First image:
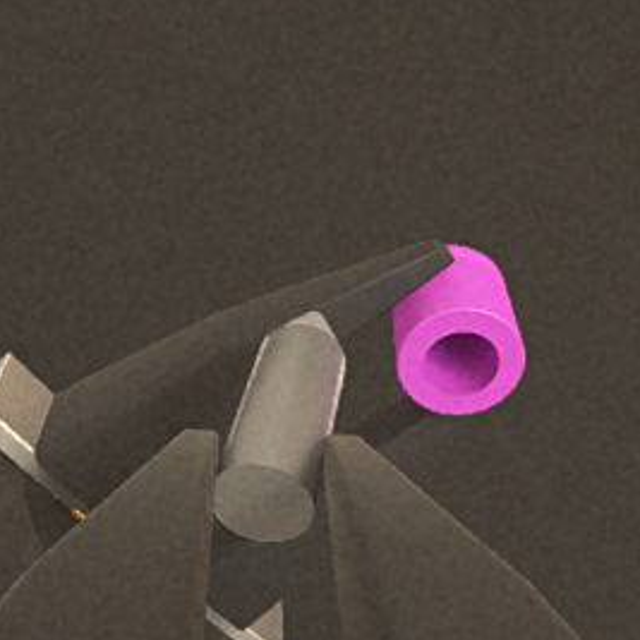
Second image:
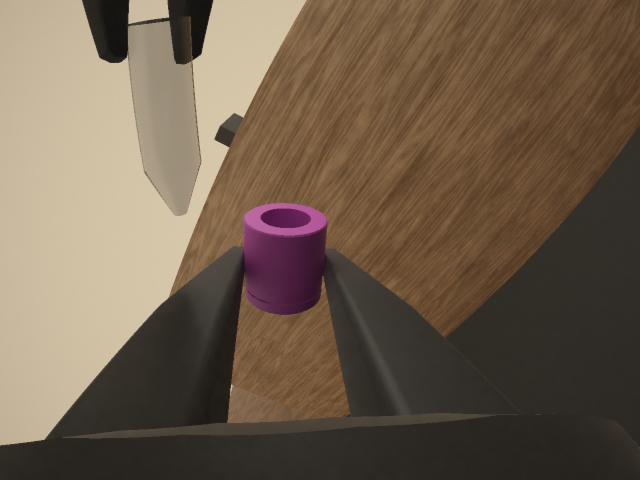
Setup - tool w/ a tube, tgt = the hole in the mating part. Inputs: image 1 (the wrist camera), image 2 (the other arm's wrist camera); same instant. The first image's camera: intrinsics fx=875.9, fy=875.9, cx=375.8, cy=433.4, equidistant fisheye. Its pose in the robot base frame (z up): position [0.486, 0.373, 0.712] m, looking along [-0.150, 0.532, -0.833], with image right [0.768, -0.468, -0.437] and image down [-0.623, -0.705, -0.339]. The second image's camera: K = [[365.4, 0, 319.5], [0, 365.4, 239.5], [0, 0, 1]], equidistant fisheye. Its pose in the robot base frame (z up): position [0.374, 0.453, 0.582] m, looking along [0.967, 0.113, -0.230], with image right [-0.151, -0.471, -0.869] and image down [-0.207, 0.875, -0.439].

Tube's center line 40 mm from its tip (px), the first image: [271, 467]
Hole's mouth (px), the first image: [461, 364]
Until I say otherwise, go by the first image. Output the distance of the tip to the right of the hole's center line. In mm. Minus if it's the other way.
-26.6
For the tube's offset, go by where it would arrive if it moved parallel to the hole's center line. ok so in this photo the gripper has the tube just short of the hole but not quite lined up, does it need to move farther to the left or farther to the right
farther to the right
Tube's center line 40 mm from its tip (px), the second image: [159, 53]
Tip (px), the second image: [180, 212]
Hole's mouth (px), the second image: [285, 217]
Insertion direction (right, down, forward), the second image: [-0.08, 0.89, 0.44]
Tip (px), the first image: [314, 320]
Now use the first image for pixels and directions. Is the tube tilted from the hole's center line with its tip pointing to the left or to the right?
Right
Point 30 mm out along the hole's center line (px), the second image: [290, 116]
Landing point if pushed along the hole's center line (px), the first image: [315, 300]
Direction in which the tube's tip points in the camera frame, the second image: [-0.02, 0.84, 0.54]
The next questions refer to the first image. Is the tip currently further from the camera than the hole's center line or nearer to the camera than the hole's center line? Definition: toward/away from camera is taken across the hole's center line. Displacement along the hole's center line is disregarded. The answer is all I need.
Nearer
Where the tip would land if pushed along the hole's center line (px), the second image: [182, 236]
